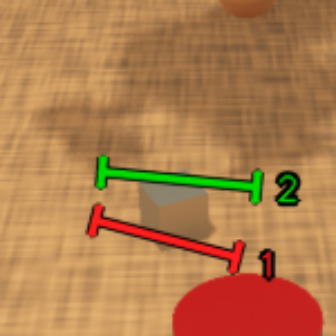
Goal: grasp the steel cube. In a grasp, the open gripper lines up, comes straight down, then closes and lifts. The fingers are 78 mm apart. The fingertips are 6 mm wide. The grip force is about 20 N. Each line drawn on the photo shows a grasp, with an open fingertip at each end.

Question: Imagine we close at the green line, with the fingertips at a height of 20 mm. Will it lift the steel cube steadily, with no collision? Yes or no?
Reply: No
